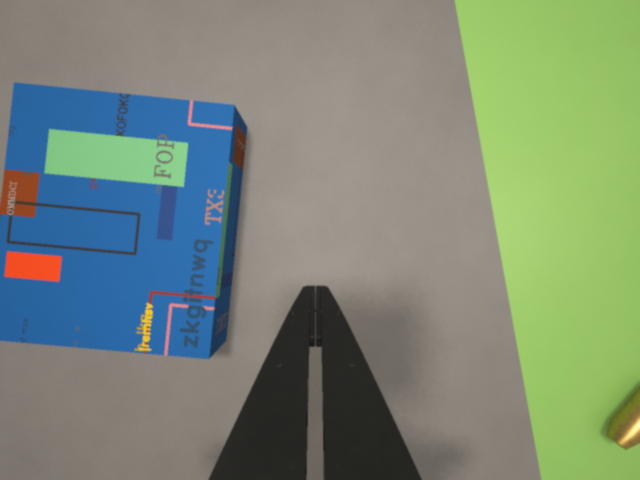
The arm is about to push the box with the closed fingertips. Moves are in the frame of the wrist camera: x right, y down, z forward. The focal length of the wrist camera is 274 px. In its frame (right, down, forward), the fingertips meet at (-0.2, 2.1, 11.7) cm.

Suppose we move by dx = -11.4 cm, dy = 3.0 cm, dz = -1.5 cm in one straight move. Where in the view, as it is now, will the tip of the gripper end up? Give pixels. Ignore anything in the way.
(9, 378)

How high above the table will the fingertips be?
2.5 cm

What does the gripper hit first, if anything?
The box
